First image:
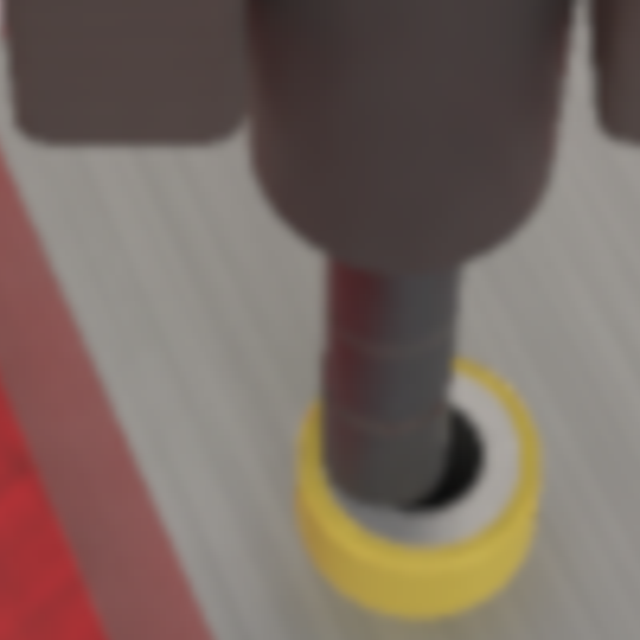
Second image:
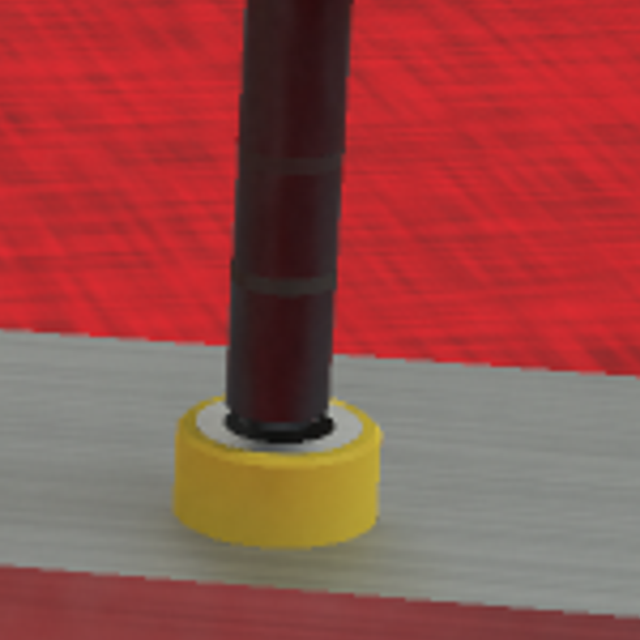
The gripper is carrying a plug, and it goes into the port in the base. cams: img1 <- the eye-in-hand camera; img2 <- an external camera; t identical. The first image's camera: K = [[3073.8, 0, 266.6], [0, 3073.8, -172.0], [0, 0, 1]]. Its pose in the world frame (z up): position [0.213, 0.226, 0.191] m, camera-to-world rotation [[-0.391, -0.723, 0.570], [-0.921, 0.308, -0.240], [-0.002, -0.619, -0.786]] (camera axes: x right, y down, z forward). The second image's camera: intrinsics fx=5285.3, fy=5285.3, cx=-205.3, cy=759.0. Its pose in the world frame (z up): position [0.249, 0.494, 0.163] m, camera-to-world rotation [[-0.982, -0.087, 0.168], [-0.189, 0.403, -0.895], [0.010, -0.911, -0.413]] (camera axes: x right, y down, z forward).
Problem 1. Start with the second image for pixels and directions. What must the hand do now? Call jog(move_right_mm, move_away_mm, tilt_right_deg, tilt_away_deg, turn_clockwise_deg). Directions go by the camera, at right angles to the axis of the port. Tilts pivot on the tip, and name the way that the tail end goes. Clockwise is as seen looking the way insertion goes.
jog(0.2, 2.1, 0, 0, 0)
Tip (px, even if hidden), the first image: (381,458)
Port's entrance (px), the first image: (419,454)
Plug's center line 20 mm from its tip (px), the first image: (394,257)
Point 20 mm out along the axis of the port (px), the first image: (435,253)
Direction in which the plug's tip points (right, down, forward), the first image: [0.00, 0.62, 0.79]
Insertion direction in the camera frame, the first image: [0.00, 0.62, 0.79]
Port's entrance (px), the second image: (279,424)
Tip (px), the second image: (276,418)
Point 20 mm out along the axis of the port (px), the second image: (295,109)
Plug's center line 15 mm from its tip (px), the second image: (288,182)
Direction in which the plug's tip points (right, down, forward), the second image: [-0.01, 0.91, 0.41]
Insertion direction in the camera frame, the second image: [-0.01, 0.91, 0.41]
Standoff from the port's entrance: 1.2 mm
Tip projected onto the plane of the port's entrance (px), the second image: (275,436)
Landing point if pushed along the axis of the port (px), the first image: (380,469)
